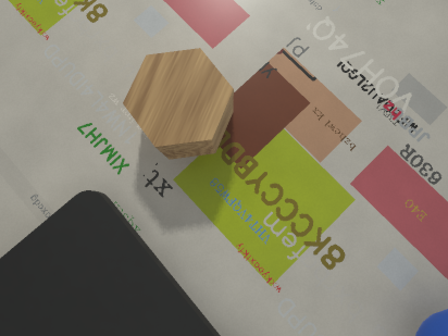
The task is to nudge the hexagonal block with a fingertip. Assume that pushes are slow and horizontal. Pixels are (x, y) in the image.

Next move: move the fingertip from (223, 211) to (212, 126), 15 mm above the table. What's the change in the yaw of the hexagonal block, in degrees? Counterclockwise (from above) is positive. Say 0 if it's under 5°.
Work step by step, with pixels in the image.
In the image, it goes mostly up.
The center of mass is at (183, 108).
The push's line passes right of the center of mass.
Pushing up, right of the center of mass, turns it counterclockwise.
Answer: 26
